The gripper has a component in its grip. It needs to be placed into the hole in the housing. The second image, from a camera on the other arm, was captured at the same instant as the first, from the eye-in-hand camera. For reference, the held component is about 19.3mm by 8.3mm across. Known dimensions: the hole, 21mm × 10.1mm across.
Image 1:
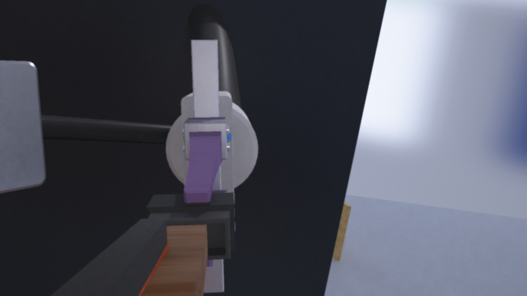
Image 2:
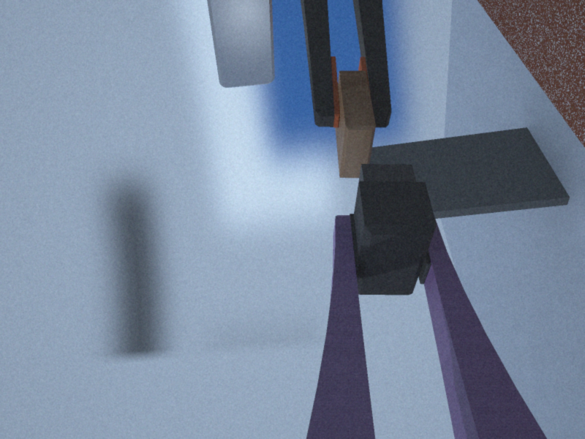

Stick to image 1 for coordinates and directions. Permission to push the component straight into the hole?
Not yet. Shift the component 5.1 mm right and 4.2 mm away from the camera. Then push it straight in.
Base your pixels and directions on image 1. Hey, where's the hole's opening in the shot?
(189, 240)
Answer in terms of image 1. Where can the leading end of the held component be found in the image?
(169, 240)
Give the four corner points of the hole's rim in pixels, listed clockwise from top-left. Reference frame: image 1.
(151, 225), (225, 222), (225, 255), (153, 258)
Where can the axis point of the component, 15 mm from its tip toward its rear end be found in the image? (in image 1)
(161, 265)
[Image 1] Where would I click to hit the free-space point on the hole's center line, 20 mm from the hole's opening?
(182, 271)
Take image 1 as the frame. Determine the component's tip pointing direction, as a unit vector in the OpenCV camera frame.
[-0.08, -0.17, 0.98]
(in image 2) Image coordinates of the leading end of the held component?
(357, 155)
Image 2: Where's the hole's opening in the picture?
(379, 196)
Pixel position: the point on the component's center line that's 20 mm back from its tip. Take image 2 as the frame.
(351, 114)
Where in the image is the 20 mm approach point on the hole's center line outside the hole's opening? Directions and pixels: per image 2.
(371, 150)
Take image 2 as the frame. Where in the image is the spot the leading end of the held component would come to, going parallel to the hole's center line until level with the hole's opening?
(361, 186)
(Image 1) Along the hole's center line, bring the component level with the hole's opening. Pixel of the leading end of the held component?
(175, 223)
